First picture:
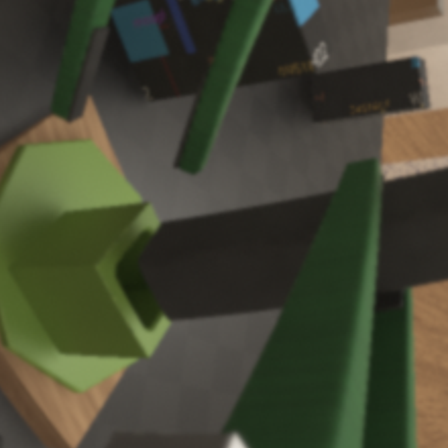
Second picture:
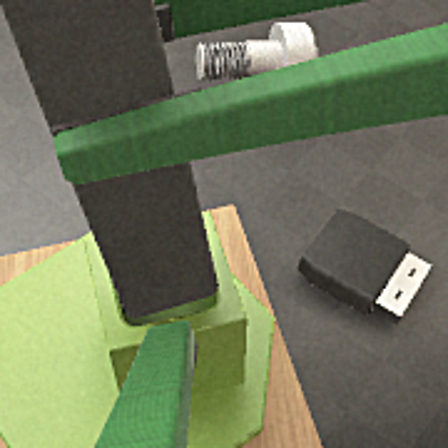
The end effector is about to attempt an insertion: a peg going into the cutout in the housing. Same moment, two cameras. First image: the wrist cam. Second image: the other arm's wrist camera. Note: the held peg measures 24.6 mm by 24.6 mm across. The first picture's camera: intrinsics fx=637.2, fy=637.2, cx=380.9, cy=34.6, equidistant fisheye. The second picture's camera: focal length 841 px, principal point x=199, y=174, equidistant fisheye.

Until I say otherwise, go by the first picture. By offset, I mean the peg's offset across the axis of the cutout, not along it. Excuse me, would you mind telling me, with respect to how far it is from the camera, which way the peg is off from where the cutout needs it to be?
Too near the camera
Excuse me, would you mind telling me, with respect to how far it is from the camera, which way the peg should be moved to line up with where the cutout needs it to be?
Farther from the camera
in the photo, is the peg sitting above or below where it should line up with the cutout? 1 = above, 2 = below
1
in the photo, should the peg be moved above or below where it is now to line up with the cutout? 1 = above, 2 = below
2
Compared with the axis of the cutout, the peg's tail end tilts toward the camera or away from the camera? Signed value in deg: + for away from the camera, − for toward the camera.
5.7
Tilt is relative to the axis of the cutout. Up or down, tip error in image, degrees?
Down 3.0°
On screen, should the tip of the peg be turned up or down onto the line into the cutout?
up
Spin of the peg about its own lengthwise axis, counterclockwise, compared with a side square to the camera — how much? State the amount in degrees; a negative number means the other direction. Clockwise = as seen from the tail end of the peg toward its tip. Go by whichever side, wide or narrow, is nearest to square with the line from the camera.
32.6
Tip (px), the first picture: x=166, y=270
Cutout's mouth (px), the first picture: x=148, y=278
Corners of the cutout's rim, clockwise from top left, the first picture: x=149, y=225, x=179, y=285, x=149, y=333, x=113, y=270
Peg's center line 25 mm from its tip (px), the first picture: x=238, y=261
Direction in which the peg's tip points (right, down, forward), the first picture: [-0.97, 0.24, 0.10]
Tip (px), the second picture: x=163, y=268
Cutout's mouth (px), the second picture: x=161, y=277
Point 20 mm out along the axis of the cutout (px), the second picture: x=156, y=233
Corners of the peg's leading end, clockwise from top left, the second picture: x=108, y=244, x=196, y=218, x=221, y=293, x=127, y=321
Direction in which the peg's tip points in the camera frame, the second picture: [0.14, 0.62, 0.77]
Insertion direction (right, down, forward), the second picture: [0.03, 0.64, 0.77]
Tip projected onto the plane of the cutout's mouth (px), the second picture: x=165, y=285
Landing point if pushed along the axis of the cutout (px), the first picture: x=144, y=272
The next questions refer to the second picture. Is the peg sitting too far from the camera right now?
No
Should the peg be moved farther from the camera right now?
Yes
